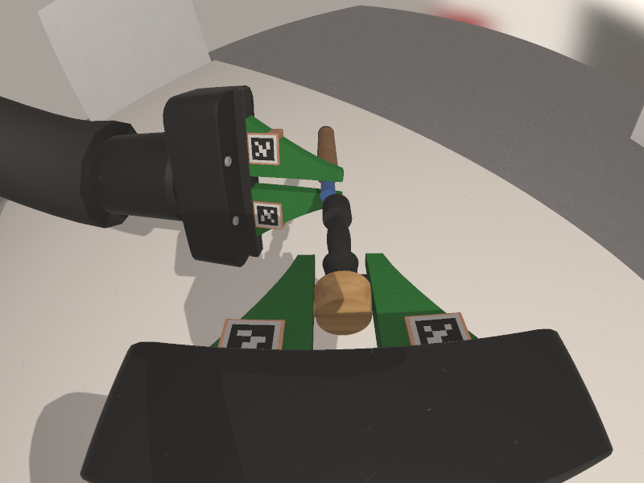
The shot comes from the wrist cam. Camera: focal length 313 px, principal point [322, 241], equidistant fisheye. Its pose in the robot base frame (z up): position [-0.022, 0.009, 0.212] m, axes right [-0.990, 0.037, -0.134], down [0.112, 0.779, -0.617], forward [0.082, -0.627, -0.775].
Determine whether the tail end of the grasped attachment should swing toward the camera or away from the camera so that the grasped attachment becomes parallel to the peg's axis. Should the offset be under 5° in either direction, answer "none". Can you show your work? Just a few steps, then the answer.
If it were straight, the grasped attachment would be seen about 28° from end-on
It's seen about 28° from end-on
Its tail end leans 28 - 28 = 0°
Final answer: none

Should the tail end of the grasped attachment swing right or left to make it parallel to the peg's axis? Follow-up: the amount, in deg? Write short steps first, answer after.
Leading end at [336, 205]
50 mm back along its center line: [341, 276]
If it were straight, that would be at [341, 276]
The difference has a component of 0.0 px left
At about 2.96 px/mm, that's 0.0 / 2.96 = 0.0 mm
Its tail end leans asin(0.0 / 50) = 0° that way
Final answer: 0°

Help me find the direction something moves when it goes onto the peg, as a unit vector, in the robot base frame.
[0.00, -0.96, -0.28]

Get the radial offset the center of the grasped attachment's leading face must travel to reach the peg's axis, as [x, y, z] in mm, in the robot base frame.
[3.5, -0.5, 1.6]

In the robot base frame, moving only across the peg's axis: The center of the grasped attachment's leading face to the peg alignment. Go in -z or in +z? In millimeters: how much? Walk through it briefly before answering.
Move right ≈ -3.6 mm, along [-1.00, 0.02, -0.07]
Move away from the camera ≈ -1.4 mm, along [0.07, 0.28, -0.96]
z: -3.6 × -0.07 + -1.4 × -0.96 = 1.6 mm
Final answer: +z, 1.6 mm

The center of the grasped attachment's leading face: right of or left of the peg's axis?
Right

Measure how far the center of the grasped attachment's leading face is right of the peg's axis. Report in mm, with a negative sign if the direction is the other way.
3.6

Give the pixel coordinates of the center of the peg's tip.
[328, 196]

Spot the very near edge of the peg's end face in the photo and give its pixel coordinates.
[327, 190]

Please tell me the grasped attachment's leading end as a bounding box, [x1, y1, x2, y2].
[322, 193, 349, 217]

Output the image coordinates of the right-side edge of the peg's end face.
[335, 196]

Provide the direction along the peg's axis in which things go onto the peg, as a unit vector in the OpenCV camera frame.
[0.00, -0.57, 0.82]

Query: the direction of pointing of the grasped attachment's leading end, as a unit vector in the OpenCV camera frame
[0.00, -0.57, 0.82]

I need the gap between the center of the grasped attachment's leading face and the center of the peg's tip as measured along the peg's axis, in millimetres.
6.7 mm

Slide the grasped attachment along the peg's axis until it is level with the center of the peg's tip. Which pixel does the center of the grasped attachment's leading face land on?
[335, 199]

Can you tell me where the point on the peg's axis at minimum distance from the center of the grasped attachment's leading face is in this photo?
[328, 203]

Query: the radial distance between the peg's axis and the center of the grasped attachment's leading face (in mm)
3.9 mm
